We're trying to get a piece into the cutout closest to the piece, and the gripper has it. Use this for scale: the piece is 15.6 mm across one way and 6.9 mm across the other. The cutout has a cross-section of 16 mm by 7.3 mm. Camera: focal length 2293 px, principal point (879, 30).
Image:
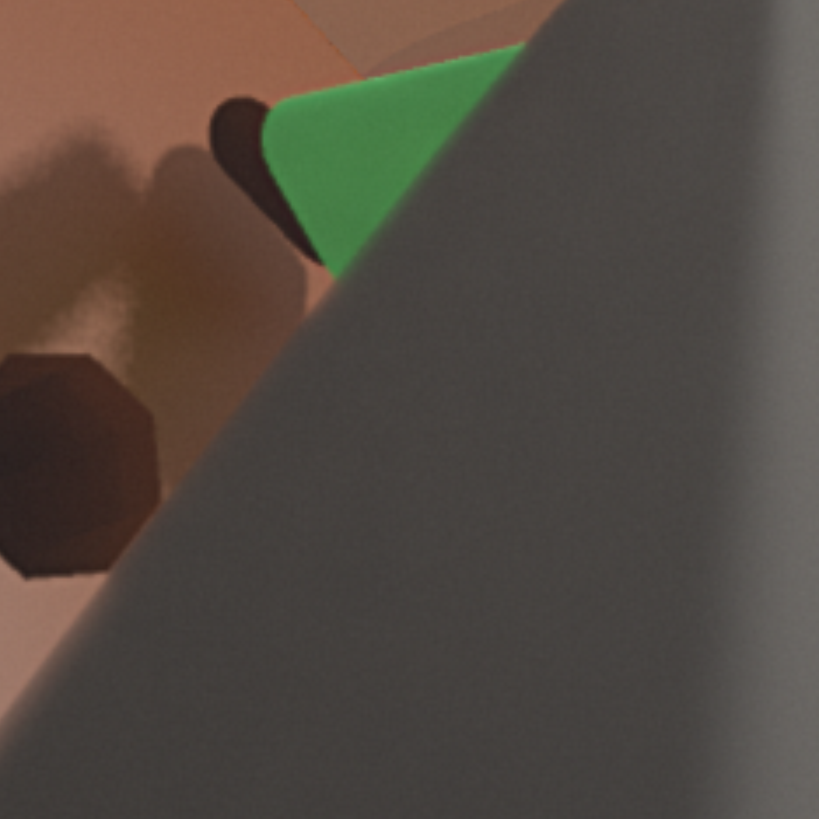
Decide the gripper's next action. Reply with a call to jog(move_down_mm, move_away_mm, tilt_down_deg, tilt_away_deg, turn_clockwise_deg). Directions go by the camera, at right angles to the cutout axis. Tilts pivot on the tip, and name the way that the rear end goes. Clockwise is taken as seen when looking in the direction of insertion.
jog(-2.1, 5.0, -11, -4, -7)

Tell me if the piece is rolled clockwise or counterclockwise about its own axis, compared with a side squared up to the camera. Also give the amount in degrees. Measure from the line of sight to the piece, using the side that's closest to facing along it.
25° counterclockwise
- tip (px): (327, 194)
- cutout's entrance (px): (288, 182)
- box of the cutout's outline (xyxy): [208, 95, 364, 267]
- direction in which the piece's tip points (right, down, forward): [-0.84, 0.18, 0.51]

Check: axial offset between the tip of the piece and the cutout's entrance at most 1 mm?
no
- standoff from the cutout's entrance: 9 mm
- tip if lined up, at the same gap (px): (361, 145)
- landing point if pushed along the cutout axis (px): (253, 230)
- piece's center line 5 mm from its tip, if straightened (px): (369, 174)
